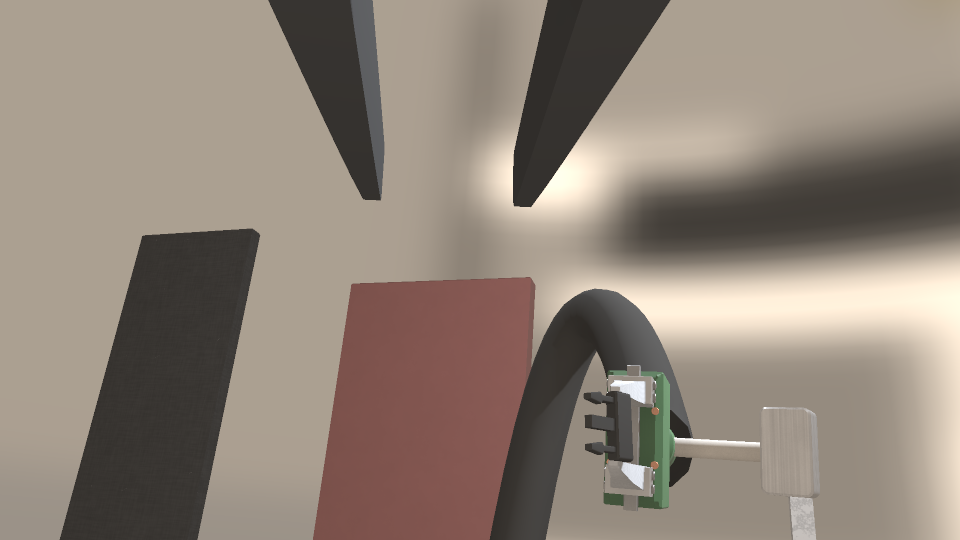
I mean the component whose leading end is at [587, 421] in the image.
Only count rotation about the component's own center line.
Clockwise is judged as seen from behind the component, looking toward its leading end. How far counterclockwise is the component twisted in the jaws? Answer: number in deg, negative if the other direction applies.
-5
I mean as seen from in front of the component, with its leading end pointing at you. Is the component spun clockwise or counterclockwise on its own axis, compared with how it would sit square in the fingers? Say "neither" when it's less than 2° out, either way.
counterclockwise
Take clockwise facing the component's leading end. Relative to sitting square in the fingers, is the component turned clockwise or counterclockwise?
counterclockwise
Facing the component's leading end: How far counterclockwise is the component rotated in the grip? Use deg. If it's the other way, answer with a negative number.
5
